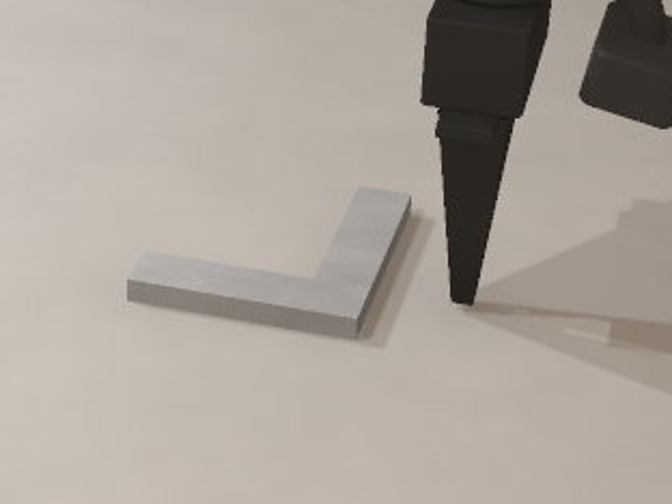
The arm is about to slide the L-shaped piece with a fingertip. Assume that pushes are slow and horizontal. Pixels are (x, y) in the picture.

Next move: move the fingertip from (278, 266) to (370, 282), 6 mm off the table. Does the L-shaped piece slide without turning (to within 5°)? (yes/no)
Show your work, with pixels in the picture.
In the picture, it goes mostly right.
The center of mass is at (303, 271).
The push's line passes through the center of mass.
Pushing right, through the center of mass, slides it with almost no turn.
Answer: yes
